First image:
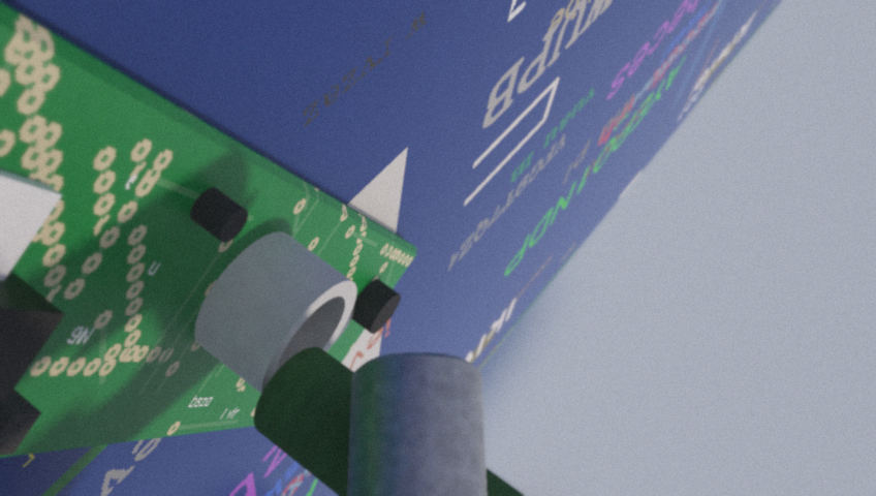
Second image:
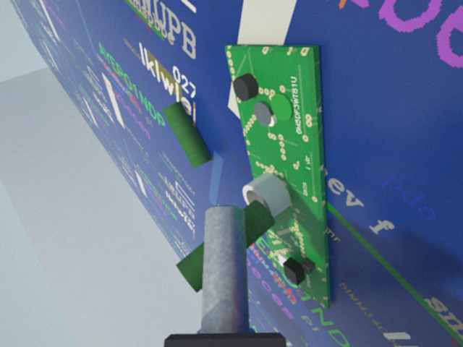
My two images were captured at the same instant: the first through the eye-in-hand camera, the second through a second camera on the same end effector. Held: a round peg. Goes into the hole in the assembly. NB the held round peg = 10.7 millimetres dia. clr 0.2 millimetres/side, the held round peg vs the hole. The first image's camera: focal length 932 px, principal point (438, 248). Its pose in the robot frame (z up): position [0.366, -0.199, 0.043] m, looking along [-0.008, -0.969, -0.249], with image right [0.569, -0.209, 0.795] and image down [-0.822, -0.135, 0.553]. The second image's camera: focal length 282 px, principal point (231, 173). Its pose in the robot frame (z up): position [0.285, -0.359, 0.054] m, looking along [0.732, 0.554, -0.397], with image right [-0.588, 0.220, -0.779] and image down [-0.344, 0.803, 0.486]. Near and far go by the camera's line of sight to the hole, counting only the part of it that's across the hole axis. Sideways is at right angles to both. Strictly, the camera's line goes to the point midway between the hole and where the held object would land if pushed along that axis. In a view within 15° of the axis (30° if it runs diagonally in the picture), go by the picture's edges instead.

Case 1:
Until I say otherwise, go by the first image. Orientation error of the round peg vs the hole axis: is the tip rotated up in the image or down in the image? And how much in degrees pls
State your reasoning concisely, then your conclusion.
Tip at (291, 390)
10 mm back along its center line: (362, 444)
If it were straight, that would be at (365, 447)
The difference has a component of 1.7 px up in the image
At about 10.07 px/mm, that's 1.7 / 10.07 = 0.2 mm
Its rear end leans asin(0.2 / 10) = 1° that way, so its tip points down in the image
Final answer: down, 1°
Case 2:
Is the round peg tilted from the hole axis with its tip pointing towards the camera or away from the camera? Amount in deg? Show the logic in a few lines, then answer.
Tip at (291, 390)
10 mm back along its center line: (362, 444)
If it were straight, that would be at (365, 447)
The difference has a component of 3.1 px towards the camera
At about 1.89 px/mm, that's 3.1 / 1.89 = 1.6 mm
Its rear end leans asin(1.6 / 10) = 9° that way, so its tip points away from the camera
Final answer: away, 9°
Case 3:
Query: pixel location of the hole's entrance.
(311, 339)
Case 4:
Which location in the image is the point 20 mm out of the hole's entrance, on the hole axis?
(463, 455)
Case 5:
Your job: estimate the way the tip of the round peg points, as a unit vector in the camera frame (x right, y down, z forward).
[-0.78, -0.48, 0.40]
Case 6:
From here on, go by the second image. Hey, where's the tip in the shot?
(264, 212)
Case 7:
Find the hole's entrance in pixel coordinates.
(256, 203)
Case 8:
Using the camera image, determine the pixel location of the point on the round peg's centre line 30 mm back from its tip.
(193, 272)
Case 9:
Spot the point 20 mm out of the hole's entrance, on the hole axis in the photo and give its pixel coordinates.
(211, 235)
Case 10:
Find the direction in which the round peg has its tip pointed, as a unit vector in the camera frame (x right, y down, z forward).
[0.76, -0.59, 0.27]
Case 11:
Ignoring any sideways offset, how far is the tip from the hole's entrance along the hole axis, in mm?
1.3 mm
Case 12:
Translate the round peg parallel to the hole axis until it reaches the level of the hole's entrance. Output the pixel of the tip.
(266, 210)
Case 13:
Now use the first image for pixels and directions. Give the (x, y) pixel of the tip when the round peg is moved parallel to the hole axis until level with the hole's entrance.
(281, 382)
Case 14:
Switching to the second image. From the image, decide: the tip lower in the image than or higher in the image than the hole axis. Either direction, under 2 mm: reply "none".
lower
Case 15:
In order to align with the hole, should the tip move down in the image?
no
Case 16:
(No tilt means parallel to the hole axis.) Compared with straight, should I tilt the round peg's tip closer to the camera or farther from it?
Farther from the camera.
